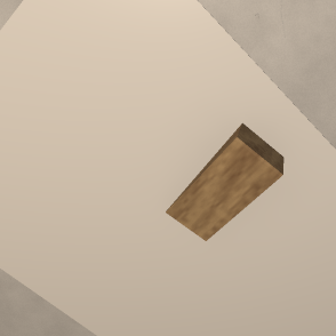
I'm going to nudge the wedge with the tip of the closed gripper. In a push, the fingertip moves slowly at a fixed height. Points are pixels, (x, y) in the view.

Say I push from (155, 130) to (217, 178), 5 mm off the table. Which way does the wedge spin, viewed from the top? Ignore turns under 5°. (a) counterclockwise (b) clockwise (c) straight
a
